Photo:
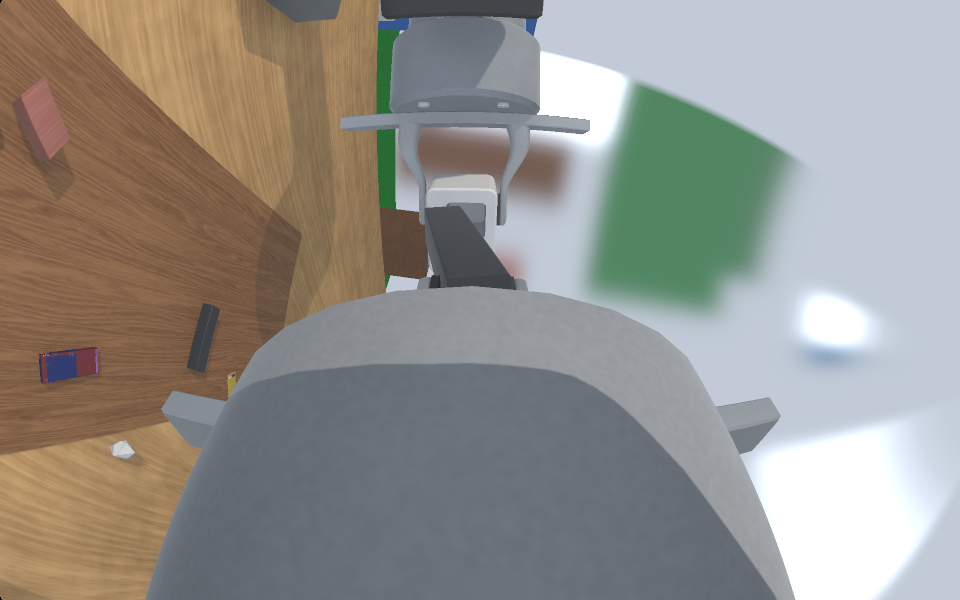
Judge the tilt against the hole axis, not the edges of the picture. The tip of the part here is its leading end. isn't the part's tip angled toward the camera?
no
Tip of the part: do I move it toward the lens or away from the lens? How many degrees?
Toward the lens, 7.9°
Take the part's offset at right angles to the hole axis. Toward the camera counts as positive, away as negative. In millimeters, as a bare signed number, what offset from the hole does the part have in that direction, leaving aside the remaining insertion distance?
1.6
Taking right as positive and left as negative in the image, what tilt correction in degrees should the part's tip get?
11.0°
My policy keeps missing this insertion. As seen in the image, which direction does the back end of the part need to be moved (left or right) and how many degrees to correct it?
Left, 11.0 degrees
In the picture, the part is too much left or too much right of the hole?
Too much left
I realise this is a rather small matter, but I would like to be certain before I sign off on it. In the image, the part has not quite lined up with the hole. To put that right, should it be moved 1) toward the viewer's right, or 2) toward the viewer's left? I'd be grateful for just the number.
1
